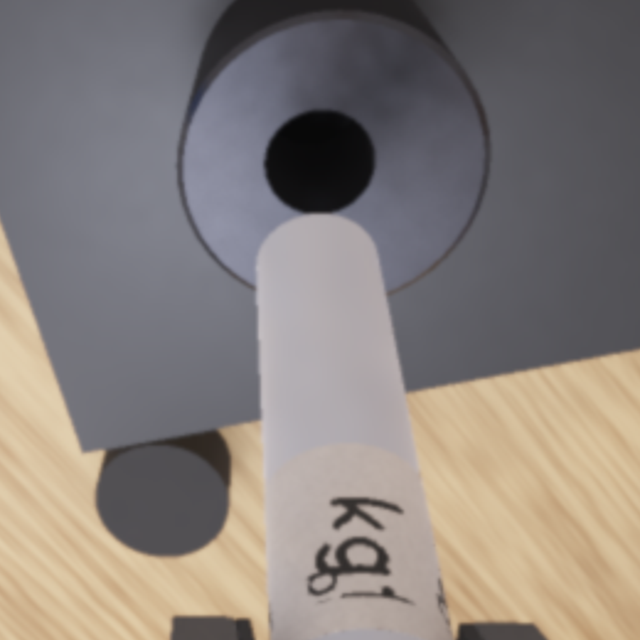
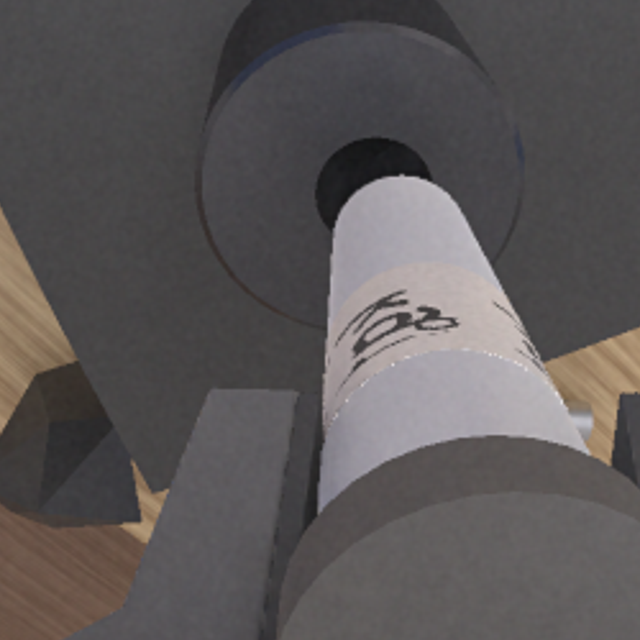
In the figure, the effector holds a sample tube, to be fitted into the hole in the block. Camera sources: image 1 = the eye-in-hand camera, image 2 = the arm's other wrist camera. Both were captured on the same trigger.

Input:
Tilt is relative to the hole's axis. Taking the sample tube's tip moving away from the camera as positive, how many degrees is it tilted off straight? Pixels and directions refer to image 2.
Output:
12°
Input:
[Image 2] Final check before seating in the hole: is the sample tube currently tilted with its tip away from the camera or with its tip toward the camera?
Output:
It is tilted with its tip 12° away from the camera.
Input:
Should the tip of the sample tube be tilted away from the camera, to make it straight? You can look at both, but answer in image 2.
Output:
No
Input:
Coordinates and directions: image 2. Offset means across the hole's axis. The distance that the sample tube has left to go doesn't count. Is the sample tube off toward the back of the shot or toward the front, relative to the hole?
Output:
Toward the front
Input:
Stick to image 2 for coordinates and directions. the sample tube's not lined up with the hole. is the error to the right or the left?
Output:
to the right
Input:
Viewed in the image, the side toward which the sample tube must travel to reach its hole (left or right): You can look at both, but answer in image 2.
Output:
Left
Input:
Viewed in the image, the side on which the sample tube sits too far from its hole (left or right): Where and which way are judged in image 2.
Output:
Right
